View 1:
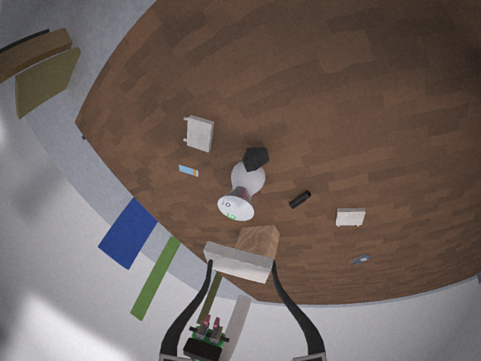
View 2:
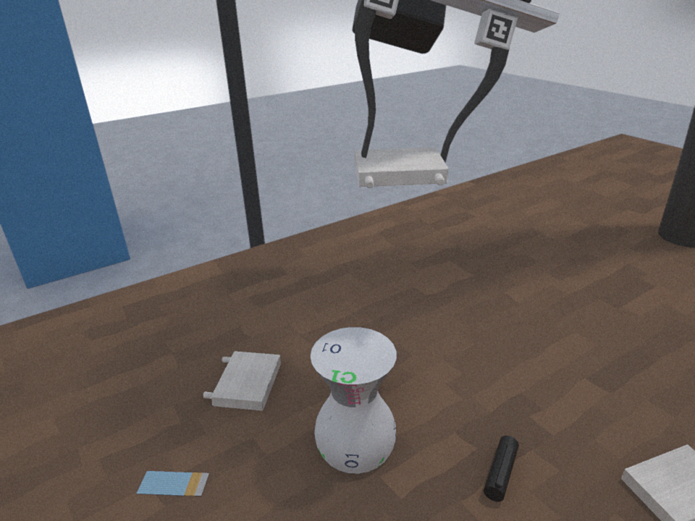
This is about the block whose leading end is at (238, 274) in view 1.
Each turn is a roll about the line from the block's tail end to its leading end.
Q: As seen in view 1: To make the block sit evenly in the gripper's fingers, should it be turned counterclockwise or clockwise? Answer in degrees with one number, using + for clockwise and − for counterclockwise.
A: -17
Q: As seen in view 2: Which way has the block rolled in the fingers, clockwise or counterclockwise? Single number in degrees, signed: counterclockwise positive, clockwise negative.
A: 17
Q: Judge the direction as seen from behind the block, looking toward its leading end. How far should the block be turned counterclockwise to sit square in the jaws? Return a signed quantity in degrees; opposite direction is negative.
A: 17
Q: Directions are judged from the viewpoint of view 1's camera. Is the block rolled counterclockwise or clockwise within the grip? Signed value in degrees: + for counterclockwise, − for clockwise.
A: -17
